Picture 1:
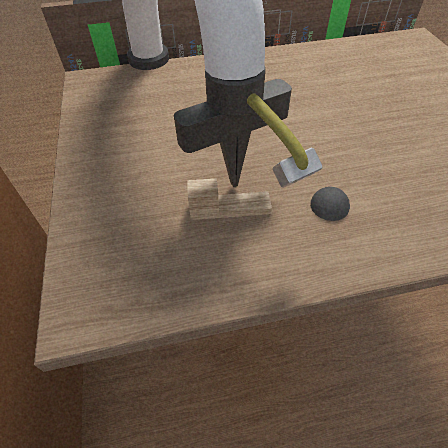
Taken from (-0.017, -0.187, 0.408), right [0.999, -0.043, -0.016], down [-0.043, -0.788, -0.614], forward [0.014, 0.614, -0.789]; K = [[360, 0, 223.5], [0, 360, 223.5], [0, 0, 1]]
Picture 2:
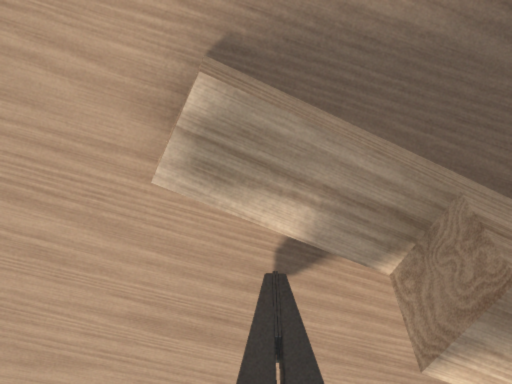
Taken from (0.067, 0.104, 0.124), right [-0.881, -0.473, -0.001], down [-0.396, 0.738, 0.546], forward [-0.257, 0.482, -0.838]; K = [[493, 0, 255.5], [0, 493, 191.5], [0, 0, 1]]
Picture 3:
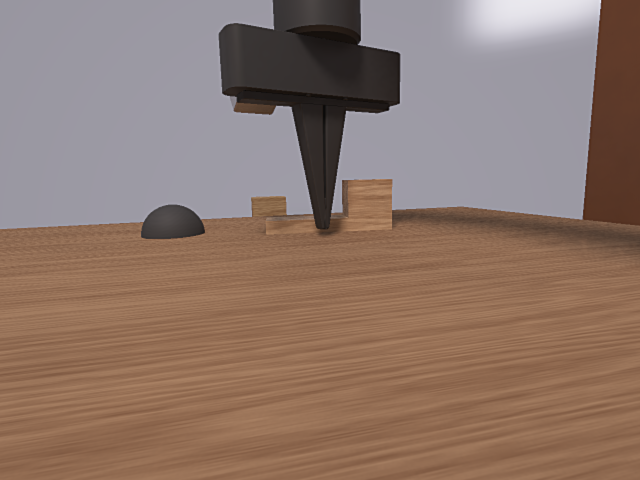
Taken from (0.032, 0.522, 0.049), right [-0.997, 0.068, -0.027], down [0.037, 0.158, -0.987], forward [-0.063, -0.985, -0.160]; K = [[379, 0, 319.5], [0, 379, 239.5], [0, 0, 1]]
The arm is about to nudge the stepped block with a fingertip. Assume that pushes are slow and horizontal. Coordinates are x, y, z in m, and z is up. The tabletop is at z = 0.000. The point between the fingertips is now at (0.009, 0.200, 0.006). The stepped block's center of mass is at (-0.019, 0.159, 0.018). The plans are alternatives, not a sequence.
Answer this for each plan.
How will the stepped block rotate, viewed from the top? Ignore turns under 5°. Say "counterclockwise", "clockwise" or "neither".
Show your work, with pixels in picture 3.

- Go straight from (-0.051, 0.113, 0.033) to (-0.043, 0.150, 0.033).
Center of mass: (346, 210)
Path: (370, 192) to (370, 193)
Looking along the push, its line passes 0.022 m left of the center of mass.
Pushing on the left turns it clockwise.
Answer: clockwise

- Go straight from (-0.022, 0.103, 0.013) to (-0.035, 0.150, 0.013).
Center of mass: (346, 210)
Path: (343, 210) to (362, 214)
Looking along the push, its line passes 0.018 m left of the center of mass.
Pushing on the left turns it clockwise.
Answer: clockwise

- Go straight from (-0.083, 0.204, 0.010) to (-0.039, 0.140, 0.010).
Center of mass: (346, 210)
Path: (428, 221) to (364, 216)
Looking along the push, its line passes 0.027 m right of the center of mass.
Pushing on the right turns it counterclockwise.
Answer: counterclockwise

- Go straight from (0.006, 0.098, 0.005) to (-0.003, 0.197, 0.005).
Center of mass: (346, 210)
Path: (318, 217) to (335, 228)
Looking along the push, its line passes 0.019 m right of the center of mass.
Pushing on the right turns it counterclockwise.
Answer: counterclockwise

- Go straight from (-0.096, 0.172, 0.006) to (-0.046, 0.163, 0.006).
Center of mass: (346, 210)
Path: (429, 220) to (375, 221)
Looking along the push, its line passes 0.001 m right of the center of mass.
That leaves almost no lever to turn it.
Answer: neither
